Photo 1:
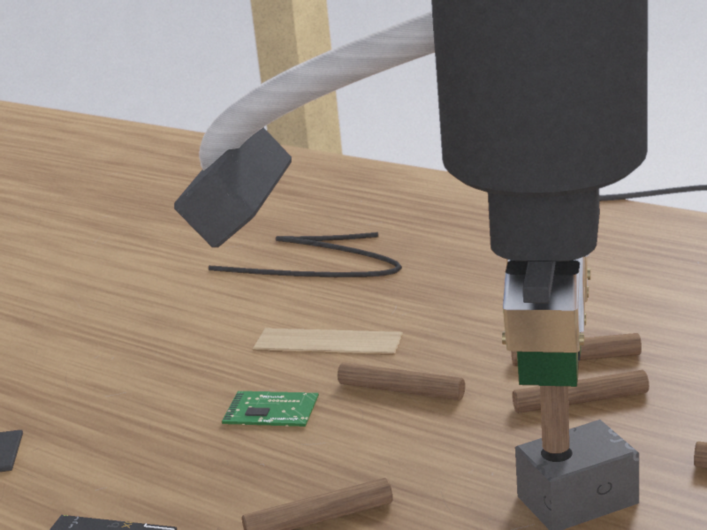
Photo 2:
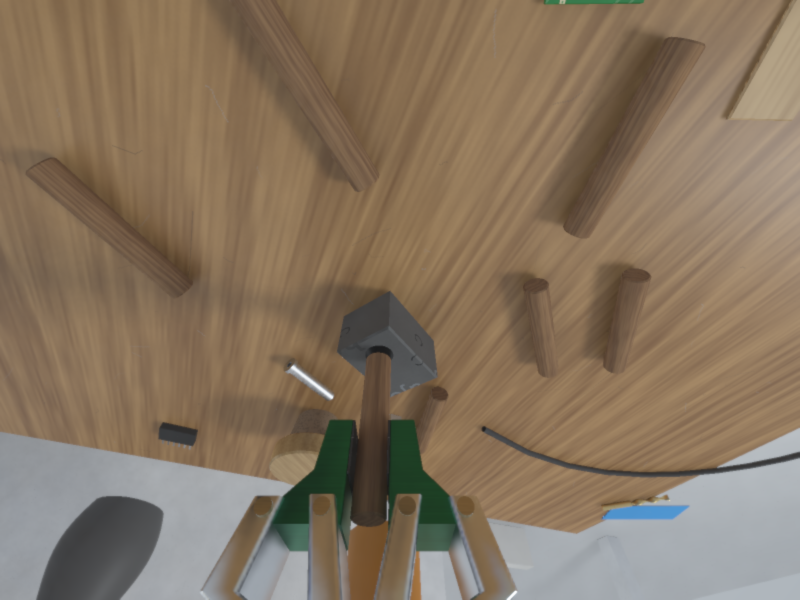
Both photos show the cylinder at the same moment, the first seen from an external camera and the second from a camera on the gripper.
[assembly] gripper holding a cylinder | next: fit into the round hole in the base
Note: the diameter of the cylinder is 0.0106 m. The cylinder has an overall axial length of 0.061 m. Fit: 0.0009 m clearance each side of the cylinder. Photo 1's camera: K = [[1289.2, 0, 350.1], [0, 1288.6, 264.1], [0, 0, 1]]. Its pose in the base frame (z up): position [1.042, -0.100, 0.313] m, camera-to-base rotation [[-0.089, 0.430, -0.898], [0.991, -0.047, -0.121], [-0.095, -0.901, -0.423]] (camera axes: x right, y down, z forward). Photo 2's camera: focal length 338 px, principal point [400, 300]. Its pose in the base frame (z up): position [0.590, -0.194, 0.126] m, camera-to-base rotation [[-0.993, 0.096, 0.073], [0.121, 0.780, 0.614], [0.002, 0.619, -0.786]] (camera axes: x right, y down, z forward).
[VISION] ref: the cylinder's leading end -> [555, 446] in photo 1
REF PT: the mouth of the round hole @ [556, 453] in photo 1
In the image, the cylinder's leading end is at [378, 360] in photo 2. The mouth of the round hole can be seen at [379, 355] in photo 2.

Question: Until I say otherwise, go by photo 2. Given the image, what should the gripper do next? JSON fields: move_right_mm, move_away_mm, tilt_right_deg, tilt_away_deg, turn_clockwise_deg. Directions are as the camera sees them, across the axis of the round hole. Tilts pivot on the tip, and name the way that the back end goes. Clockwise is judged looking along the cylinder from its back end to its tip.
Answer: {"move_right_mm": 0.1, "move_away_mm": 0.2, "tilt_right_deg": 0, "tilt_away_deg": 0, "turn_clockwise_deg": 0}
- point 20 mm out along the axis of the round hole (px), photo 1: [555, 409]
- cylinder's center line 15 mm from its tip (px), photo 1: [554, 414]
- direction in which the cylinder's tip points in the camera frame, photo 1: [0.09, 0.90, 0.42]
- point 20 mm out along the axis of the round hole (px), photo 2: [376, 393]
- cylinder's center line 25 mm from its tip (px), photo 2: [375, 411]
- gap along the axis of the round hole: 3 mm
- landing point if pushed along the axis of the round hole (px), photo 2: [379, 354]
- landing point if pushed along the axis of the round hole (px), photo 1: [556, 453]
